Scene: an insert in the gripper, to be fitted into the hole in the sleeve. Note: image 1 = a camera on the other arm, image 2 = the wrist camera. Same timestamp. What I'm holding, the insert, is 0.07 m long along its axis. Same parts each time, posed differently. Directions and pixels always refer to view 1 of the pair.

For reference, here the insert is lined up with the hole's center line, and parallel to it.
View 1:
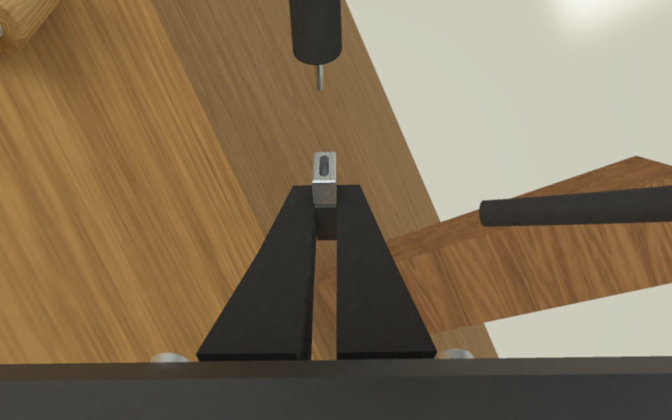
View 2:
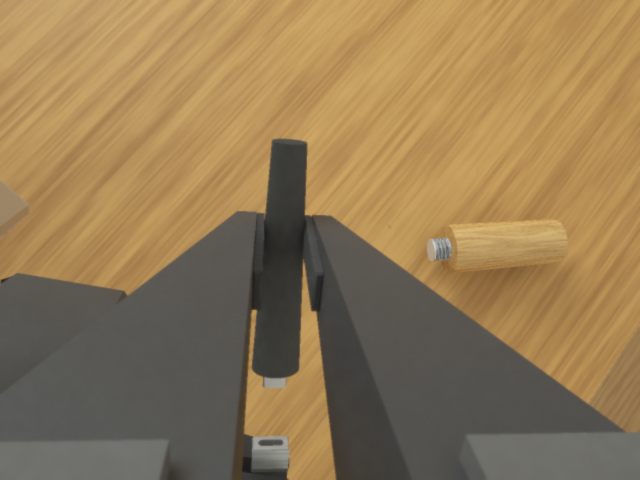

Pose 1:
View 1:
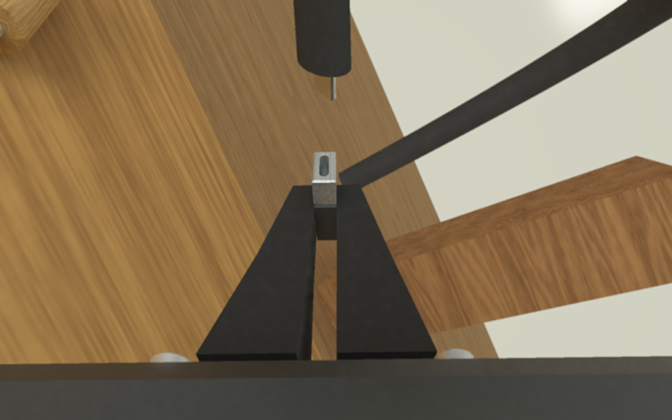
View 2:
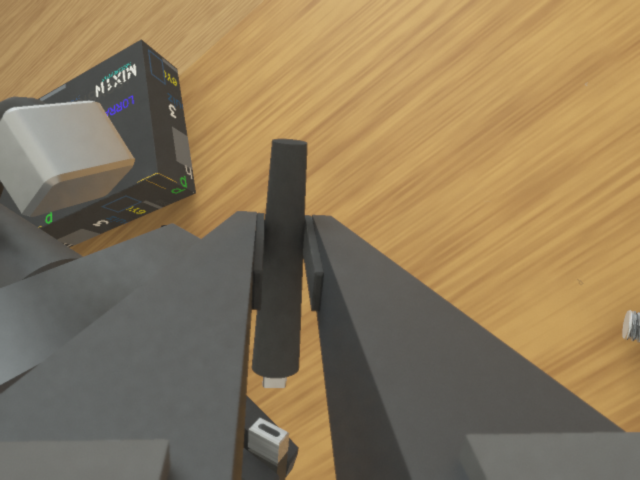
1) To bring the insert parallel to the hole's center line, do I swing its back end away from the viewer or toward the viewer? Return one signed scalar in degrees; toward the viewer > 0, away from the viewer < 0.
0
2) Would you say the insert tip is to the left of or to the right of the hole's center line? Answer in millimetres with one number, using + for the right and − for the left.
1.0
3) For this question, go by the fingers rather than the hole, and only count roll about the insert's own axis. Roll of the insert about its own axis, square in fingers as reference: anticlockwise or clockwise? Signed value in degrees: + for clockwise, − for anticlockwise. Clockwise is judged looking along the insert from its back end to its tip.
0
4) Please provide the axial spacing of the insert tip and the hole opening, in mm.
18.4 mm

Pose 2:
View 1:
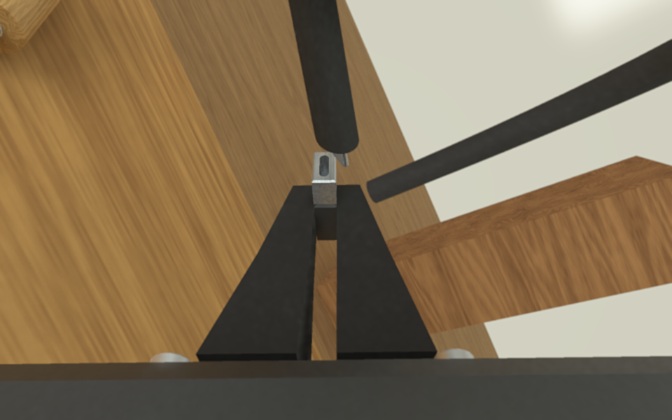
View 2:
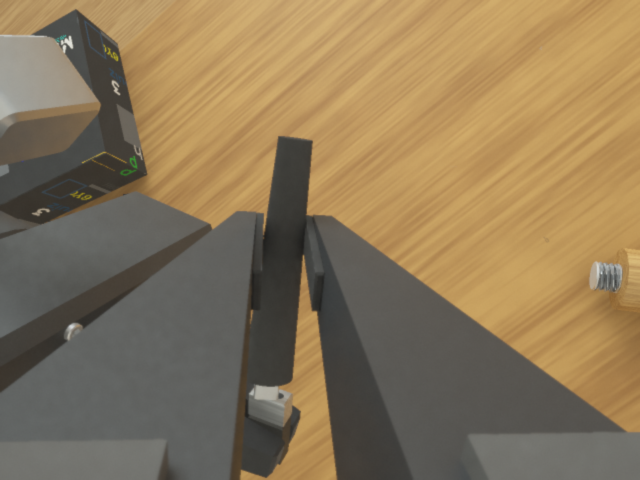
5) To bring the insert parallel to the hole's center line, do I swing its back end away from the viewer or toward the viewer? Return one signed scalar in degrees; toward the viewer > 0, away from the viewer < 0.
0
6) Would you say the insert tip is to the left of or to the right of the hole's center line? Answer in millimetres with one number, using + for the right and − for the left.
4.0
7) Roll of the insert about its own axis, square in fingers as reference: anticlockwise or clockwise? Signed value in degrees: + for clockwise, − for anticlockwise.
0
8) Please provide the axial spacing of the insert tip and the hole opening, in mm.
1.6 mm

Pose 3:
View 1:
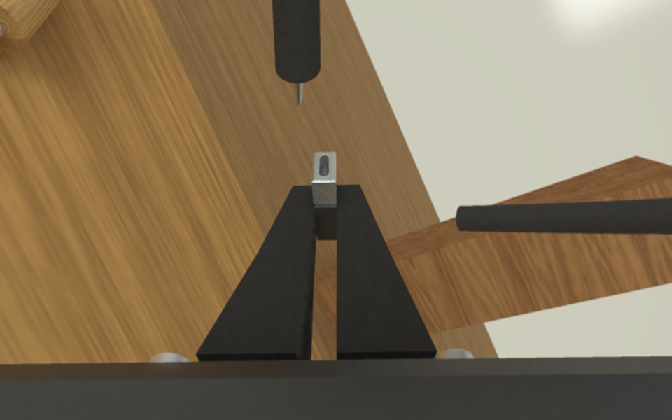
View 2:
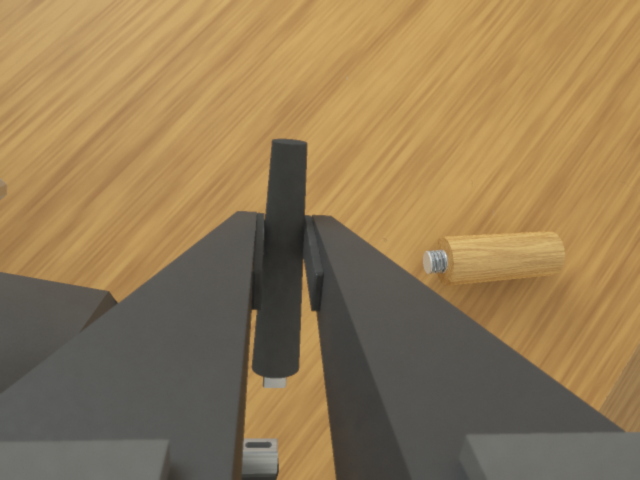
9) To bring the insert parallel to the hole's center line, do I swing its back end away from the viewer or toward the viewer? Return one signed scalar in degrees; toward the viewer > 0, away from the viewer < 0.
-1
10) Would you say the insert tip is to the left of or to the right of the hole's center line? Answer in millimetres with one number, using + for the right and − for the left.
-4.4
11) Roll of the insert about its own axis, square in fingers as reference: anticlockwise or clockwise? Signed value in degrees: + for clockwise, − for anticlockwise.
0
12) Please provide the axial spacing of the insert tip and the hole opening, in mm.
16.6 mm

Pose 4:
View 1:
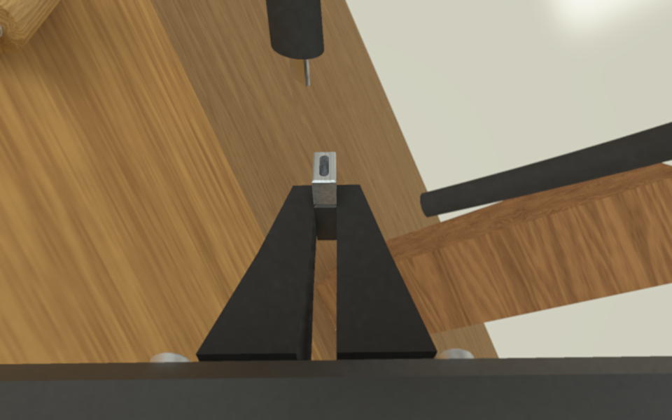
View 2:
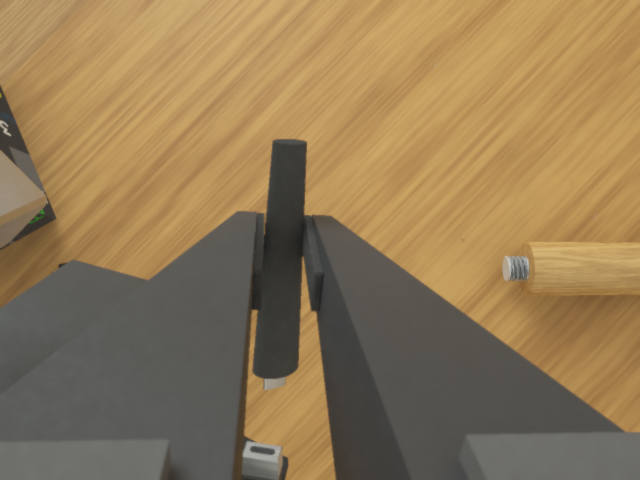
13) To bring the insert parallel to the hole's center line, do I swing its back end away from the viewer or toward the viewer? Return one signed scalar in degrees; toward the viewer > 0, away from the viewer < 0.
2
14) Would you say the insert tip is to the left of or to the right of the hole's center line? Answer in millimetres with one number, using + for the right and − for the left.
-3.8
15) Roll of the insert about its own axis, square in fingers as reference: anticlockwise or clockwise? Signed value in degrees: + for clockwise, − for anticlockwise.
-19
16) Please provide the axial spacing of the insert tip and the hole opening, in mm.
21.1 mm

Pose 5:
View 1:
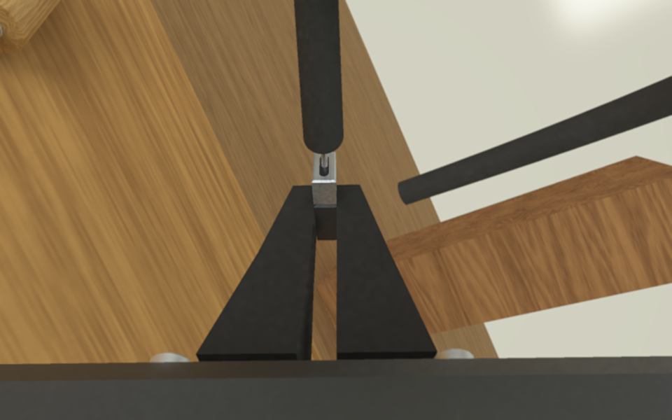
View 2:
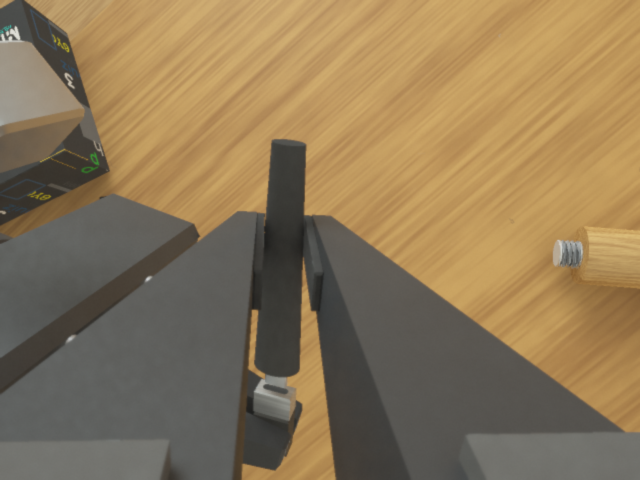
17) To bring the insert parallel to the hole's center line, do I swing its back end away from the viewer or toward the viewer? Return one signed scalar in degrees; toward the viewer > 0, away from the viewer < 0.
0
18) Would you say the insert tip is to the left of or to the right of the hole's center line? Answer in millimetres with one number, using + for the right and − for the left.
0.2
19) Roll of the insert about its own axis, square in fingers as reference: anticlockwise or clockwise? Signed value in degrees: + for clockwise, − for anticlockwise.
21
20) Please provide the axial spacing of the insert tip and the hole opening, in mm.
2.1 mm
